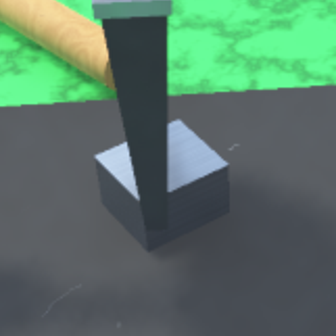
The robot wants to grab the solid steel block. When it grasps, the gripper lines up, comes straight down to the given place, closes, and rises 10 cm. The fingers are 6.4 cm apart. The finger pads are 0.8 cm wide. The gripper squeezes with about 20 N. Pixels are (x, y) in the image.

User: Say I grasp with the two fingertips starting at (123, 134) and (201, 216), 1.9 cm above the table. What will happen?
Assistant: It's held firmly, and lifts cleanly.
